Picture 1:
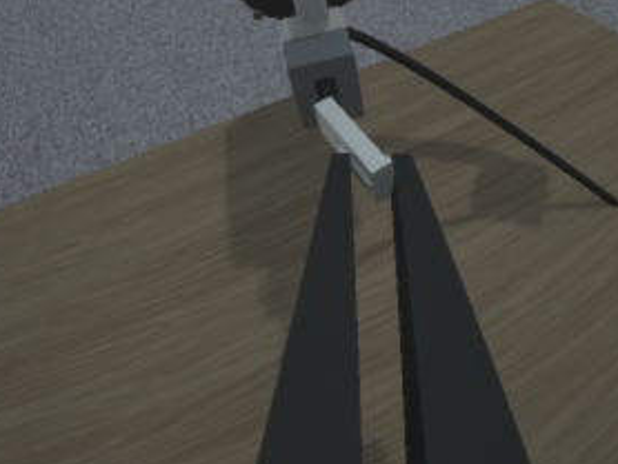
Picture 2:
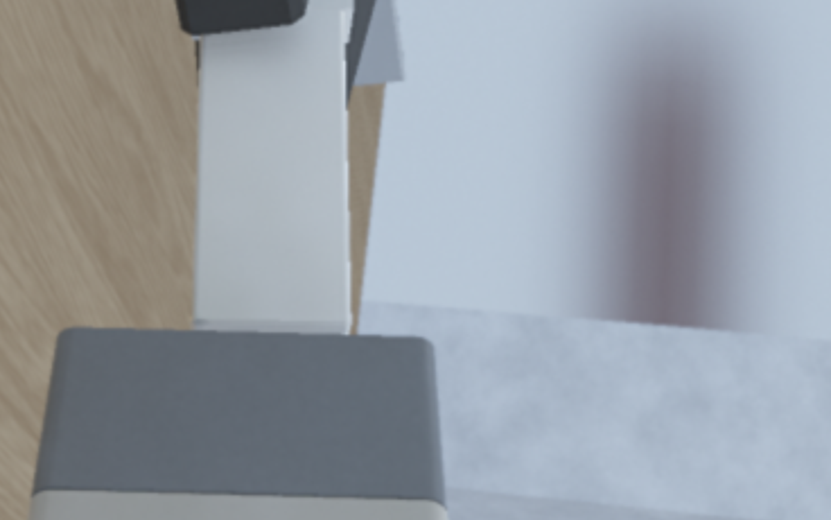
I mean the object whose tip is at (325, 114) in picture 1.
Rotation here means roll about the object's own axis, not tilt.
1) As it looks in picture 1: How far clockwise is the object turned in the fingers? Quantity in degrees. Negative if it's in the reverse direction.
-12.0
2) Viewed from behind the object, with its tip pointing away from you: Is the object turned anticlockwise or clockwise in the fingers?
Anticlockwise
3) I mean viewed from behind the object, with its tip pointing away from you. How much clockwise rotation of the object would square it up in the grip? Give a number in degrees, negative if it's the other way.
12.0
